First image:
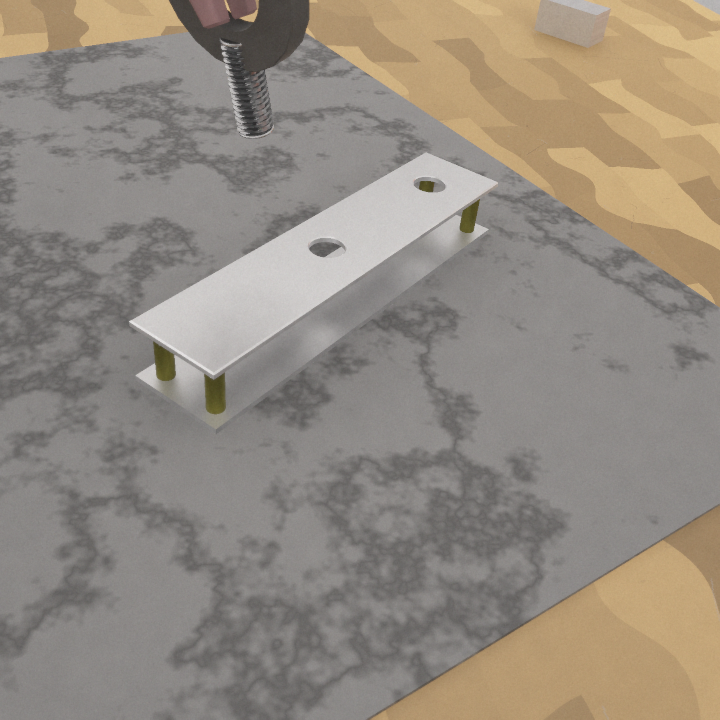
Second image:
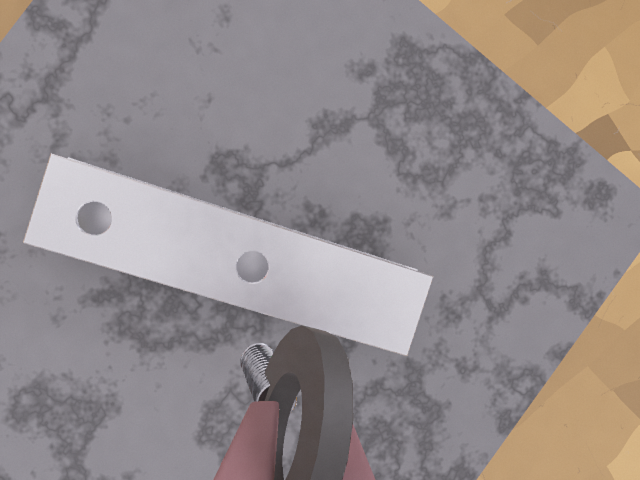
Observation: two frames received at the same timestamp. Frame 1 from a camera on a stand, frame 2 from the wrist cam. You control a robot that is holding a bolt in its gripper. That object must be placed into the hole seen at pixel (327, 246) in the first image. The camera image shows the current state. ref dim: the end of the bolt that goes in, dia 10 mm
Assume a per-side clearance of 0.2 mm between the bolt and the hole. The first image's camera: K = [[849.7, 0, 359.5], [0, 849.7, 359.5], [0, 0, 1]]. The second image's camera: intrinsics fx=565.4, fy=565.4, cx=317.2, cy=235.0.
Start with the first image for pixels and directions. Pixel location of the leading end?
(256, 129)
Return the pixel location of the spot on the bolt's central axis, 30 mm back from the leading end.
(235, 18)
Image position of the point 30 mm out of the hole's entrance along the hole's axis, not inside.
(333, 149)
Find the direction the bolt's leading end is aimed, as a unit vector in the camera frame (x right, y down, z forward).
[0.07, 0.69, 0.72]
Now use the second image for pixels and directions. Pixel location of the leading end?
(257, 359)
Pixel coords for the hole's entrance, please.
(252, 267)
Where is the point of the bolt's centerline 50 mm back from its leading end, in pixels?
(303, 459)
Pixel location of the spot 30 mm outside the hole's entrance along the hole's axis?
(254, 280)
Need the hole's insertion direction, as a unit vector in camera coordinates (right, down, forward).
[-0.14, -0.07, 0.99]
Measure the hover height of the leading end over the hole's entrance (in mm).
30.5 mm
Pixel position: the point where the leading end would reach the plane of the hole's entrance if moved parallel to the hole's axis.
(254, 332)
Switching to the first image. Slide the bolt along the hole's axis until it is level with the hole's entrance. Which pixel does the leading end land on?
(255, 229)
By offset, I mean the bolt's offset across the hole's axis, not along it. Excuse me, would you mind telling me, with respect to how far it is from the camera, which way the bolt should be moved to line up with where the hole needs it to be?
Nearer the camera
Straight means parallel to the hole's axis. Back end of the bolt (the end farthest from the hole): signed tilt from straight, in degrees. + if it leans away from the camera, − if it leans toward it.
-5°
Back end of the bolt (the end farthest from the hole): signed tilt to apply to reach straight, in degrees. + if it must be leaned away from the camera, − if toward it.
5°
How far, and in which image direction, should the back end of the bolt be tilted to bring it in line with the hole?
9° to the right
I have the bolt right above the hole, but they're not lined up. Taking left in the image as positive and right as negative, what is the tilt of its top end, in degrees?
9°
